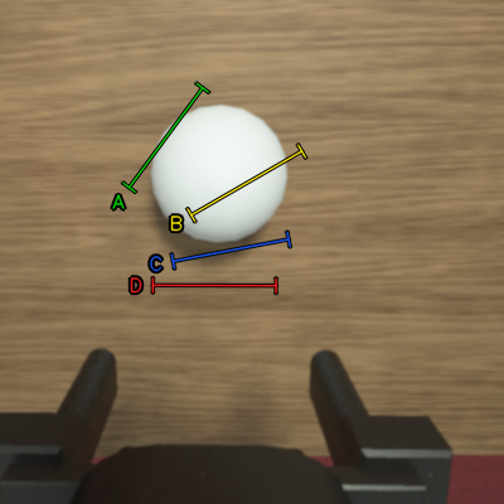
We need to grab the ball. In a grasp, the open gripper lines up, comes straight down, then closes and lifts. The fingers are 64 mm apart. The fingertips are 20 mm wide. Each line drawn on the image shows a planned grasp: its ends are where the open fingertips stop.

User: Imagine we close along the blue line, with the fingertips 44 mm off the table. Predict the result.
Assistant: A finger catches its edge, and pushes it aside.
